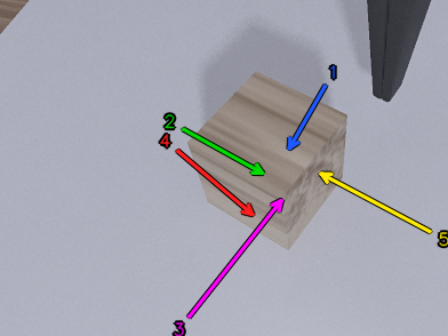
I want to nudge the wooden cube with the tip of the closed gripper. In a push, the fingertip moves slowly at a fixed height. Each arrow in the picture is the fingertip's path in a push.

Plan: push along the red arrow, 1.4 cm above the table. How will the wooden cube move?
It slides, and turns counterclockwise by about 45° (seen from above).
